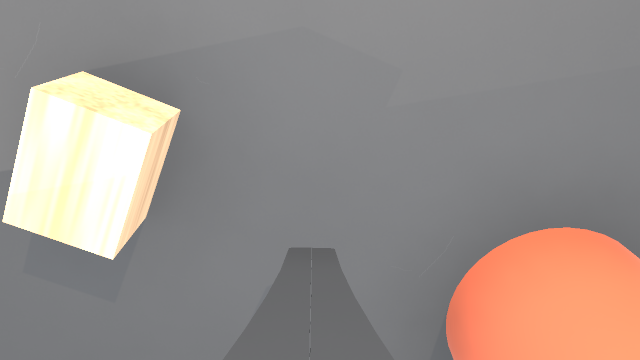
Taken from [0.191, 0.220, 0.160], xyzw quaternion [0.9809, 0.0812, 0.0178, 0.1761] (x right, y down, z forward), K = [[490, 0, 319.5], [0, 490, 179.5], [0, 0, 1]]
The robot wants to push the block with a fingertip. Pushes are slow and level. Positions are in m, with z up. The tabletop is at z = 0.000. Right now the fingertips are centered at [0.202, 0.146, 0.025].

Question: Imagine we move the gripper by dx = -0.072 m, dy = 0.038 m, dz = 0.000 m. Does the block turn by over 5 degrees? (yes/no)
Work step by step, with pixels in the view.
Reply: The push goes from [311, 254] to [75, 96].
In the view, it goes mostly left.
The center of mass is at [97, 162]. Projected to the push's height, it's at [83, 172].
The push's line passes above the center of mass.
Pushing left, above the center of mass, turns it counterclockwise.
Answer: yes
